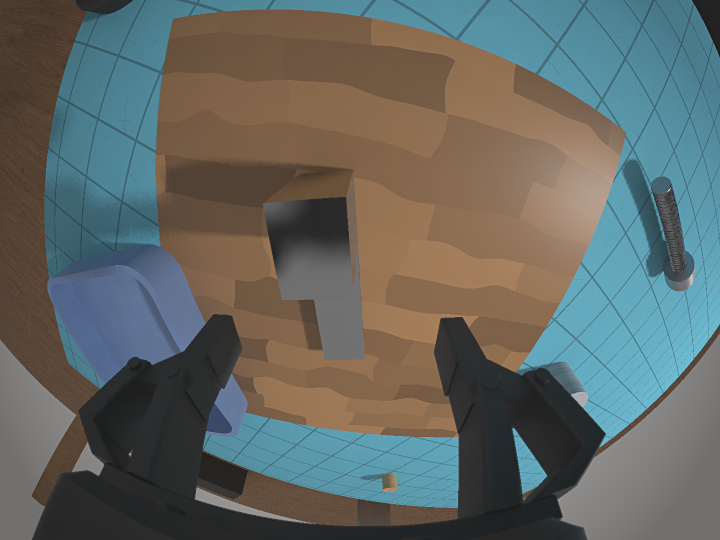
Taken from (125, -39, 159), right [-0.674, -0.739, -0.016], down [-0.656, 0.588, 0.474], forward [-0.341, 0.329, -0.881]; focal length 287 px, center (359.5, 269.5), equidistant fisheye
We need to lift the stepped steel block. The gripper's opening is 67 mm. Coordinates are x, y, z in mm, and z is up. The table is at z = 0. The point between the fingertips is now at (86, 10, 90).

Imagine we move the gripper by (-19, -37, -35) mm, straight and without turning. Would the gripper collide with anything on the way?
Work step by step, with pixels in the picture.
Path of the gripper's tip: (333, 336) to (438, 259)
Height above the table: 90 mm to 54 mm
After 40 mm, a finger hits the stepped steel block at (329, 292).
Answer: Yes.
